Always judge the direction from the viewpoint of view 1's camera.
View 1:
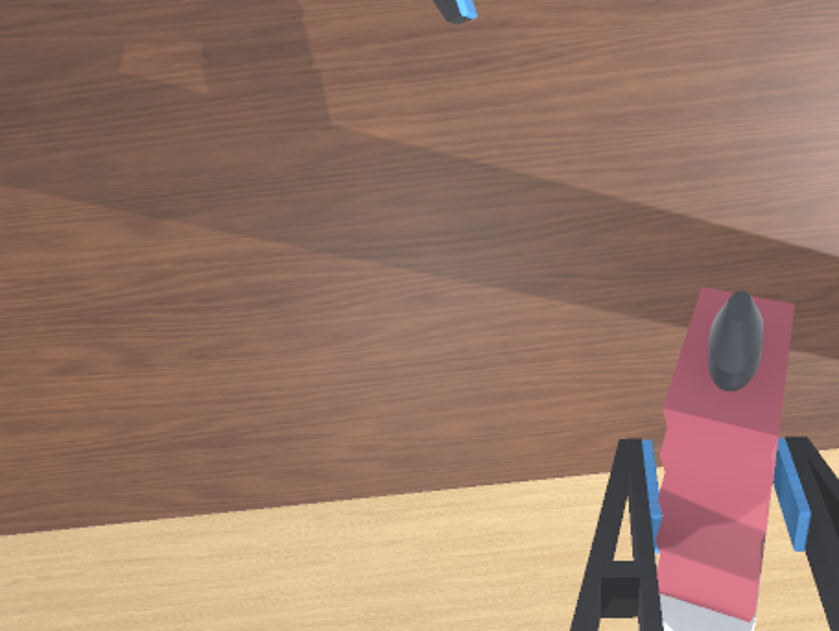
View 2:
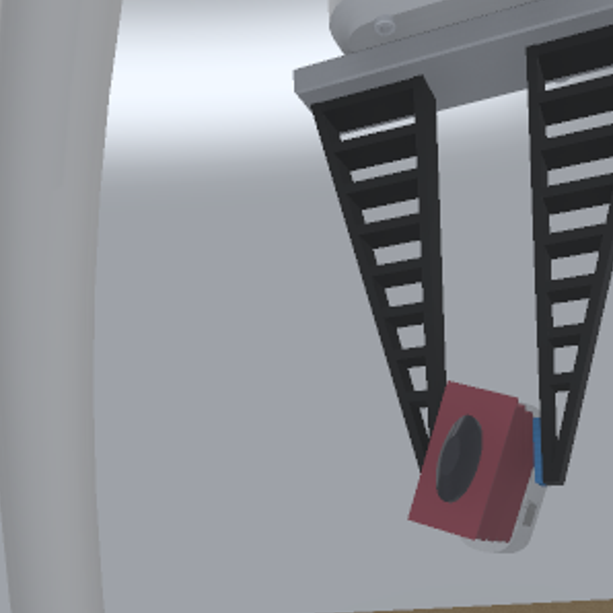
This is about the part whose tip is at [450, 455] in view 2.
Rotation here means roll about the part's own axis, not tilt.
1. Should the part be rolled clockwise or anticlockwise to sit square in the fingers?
anticlockwise
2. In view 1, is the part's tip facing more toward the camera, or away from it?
toward
